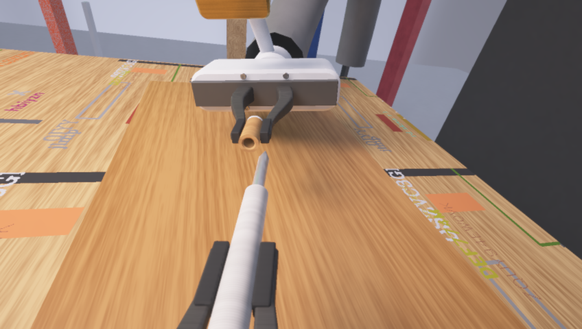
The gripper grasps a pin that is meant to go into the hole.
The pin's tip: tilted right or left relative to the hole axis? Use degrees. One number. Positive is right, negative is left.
0
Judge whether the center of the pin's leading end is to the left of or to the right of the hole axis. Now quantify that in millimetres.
9 mm right
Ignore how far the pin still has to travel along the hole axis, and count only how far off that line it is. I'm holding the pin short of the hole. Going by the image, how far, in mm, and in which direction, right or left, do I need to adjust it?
9 mm, left
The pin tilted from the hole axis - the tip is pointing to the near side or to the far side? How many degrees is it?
0°
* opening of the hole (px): x=248, y=143
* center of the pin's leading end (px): x=265, y=151
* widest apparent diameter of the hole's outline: 11 px
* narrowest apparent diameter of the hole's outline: 10 px
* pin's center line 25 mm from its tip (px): x=259, y=179
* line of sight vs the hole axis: 29°
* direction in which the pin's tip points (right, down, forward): [0.02, -0.52, 0.85]
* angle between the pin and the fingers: 0°
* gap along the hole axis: 4 mm
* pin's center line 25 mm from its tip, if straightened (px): x=259, y=179
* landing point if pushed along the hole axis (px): x=266, y=148
